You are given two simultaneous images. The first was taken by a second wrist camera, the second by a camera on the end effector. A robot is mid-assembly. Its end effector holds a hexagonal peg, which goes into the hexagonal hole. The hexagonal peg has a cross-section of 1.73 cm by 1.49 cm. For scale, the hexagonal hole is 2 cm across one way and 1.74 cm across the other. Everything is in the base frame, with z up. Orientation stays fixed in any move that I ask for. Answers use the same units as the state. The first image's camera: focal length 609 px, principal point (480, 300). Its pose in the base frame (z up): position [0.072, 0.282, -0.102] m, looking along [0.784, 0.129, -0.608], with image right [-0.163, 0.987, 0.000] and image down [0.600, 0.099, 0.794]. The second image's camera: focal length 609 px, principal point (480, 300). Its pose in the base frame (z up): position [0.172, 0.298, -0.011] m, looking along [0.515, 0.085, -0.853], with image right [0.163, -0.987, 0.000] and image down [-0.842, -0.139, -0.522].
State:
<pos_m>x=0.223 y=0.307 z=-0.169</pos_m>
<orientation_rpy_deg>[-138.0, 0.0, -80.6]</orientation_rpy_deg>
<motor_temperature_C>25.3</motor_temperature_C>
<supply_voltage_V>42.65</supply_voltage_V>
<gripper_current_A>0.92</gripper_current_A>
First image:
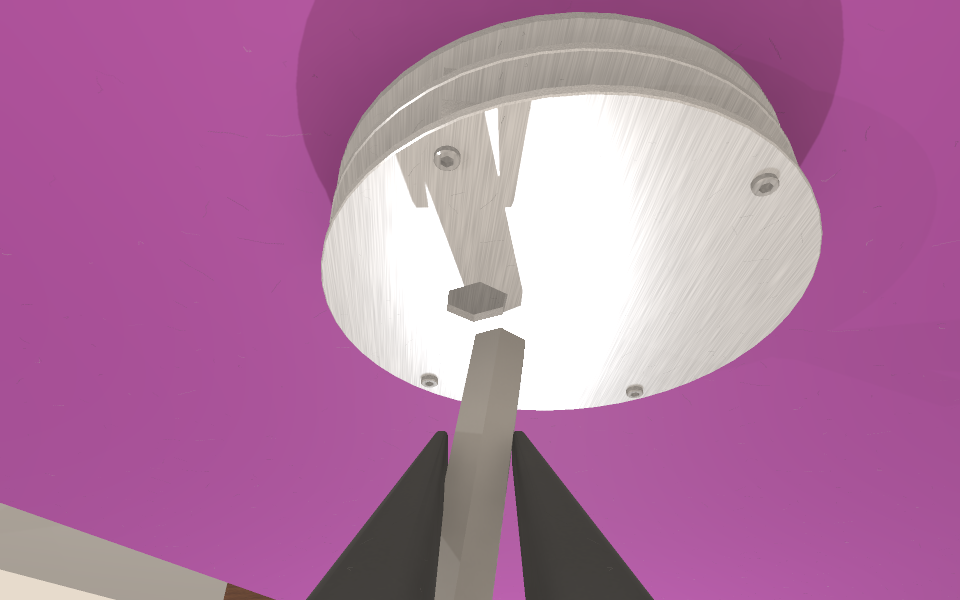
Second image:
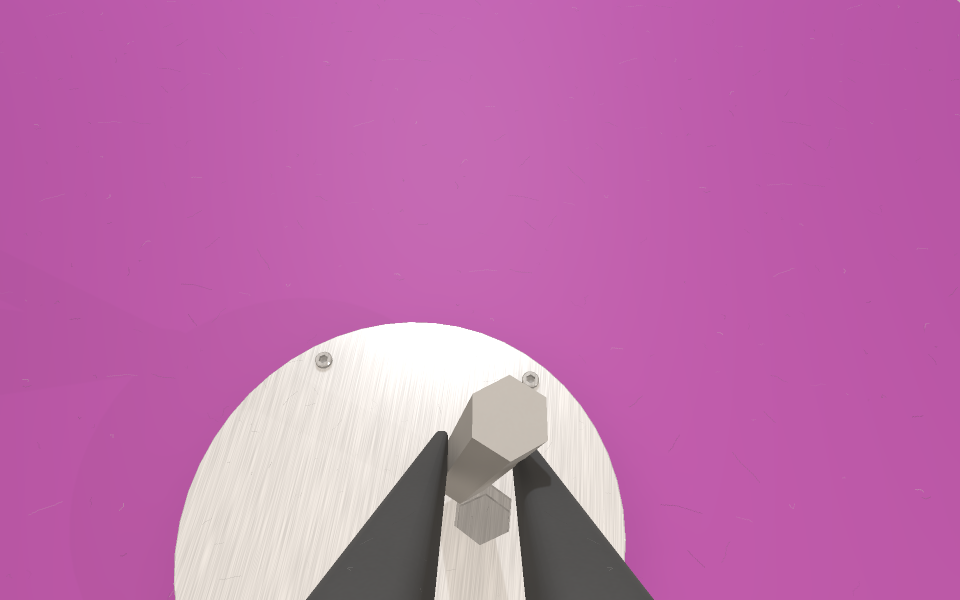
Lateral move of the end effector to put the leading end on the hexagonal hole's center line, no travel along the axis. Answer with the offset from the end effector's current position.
x=-0.008 y=-0.008 z=0.000
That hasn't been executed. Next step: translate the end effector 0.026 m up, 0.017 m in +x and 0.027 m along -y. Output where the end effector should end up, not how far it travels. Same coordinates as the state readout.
x=0.240 y=0.280 z=-0.143
